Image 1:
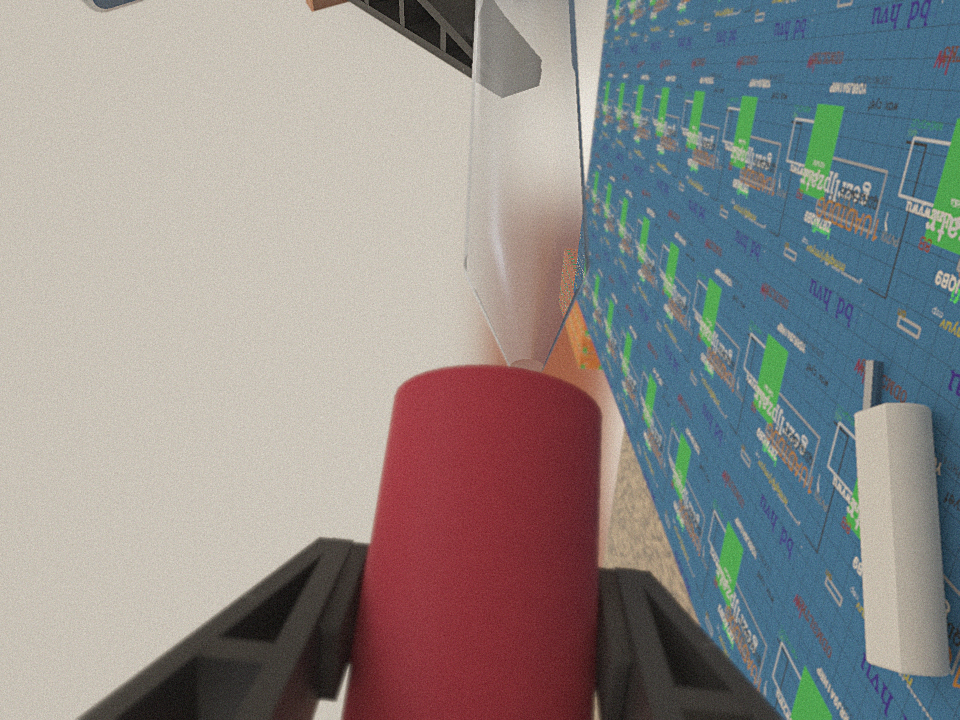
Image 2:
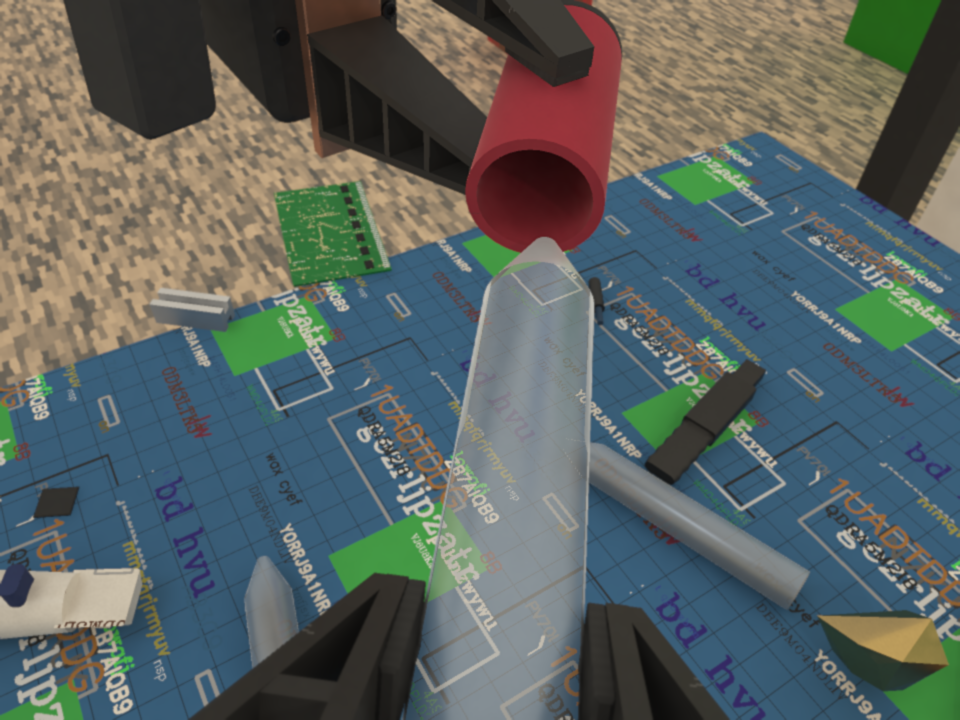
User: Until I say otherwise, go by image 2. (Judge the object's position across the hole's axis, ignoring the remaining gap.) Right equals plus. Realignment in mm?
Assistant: -3.7 mm

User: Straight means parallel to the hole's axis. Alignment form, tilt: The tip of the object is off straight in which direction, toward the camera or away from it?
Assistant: The tip is off straight by 4.2° away from the camera.

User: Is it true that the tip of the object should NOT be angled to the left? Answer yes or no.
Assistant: yes

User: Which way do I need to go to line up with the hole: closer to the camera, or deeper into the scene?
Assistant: Closer to the camera.

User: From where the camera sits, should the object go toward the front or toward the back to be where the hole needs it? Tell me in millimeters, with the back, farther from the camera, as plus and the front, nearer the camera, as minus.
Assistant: -3.3 mm

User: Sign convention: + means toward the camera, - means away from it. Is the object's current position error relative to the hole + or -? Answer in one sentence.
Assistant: The error is -.
